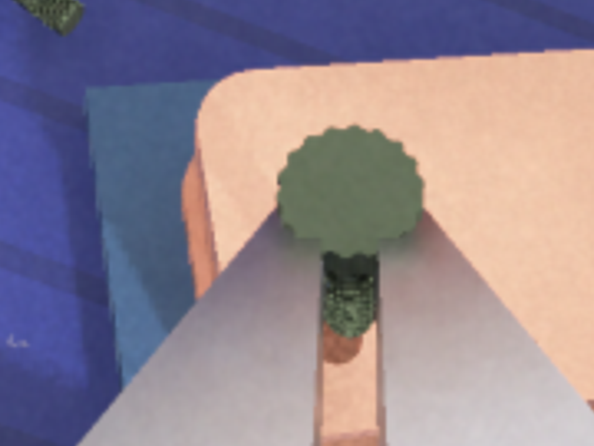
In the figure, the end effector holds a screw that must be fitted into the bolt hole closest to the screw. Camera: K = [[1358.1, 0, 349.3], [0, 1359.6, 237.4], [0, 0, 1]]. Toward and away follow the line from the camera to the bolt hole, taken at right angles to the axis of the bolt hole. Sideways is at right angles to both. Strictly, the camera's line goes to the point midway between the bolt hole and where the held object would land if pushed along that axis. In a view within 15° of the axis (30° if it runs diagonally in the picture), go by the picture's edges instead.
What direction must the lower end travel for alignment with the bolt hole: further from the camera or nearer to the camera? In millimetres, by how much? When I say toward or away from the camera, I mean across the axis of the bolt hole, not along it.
0 mm

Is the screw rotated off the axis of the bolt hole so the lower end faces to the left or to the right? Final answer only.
right

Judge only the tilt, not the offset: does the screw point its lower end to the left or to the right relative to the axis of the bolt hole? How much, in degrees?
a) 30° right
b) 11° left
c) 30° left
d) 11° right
d
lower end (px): (350, 315)
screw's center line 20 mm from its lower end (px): (350, 243)
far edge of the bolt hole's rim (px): (348, 316)
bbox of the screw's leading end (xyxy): [325, 292, 374, 338]
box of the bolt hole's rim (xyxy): [308, 311, 362, 364]
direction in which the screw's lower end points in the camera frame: [0.00, 0.42, 0.91]
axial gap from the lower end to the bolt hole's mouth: 9 mm
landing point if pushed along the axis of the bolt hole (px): (334, 340)
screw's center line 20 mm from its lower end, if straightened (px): (389, 250)
